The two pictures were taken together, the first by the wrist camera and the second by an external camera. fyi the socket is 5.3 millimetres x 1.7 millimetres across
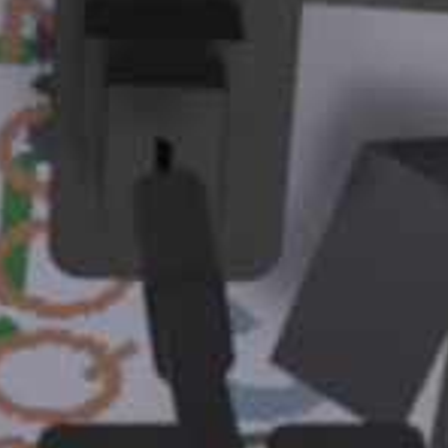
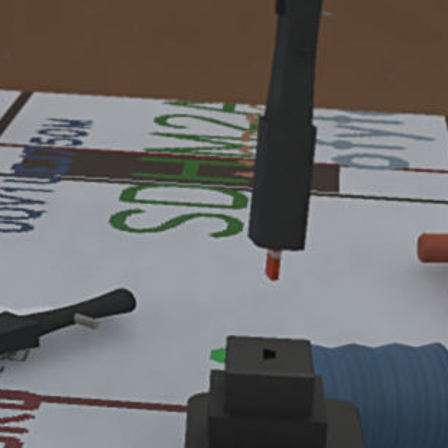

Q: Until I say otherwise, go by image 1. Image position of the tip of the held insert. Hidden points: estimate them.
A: x=167, y=193
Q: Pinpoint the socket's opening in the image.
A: x=163, y=159
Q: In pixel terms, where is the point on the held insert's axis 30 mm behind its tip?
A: x=200, y=395
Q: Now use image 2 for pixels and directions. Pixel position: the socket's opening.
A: x=269, y=353
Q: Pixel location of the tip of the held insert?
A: x=272, y=277
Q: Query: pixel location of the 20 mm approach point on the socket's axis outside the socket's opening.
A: x=278, y=212
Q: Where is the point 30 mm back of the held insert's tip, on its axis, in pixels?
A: x=294, y=58
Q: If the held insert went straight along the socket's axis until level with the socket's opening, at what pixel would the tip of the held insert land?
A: x=267, y=347
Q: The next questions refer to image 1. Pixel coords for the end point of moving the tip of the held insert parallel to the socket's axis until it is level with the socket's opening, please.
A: x=163, y=133
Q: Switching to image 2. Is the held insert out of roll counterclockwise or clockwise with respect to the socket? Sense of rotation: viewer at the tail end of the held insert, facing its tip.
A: counterclockwise
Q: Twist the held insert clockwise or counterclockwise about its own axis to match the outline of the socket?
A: clockwise
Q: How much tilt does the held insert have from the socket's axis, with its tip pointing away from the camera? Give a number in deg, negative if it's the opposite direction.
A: -4
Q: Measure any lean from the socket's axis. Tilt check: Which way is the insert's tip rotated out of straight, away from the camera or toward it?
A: The tip is rotated 4° toward the camera.
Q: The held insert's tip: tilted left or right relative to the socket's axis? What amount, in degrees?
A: left, 2 deg
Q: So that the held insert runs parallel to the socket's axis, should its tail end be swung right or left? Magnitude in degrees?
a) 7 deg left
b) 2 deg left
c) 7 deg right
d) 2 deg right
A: b
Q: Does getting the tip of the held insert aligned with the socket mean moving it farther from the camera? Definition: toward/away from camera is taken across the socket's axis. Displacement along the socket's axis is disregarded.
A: no
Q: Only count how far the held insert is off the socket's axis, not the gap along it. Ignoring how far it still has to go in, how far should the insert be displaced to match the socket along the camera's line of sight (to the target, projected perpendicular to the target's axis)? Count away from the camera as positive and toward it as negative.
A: -2.9 mm
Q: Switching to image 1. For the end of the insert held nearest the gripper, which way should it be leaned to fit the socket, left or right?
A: left
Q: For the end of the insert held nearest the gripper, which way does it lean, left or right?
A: right
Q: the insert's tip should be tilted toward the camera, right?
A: yes
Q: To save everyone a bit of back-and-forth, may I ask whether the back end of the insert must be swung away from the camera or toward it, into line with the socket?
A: Away
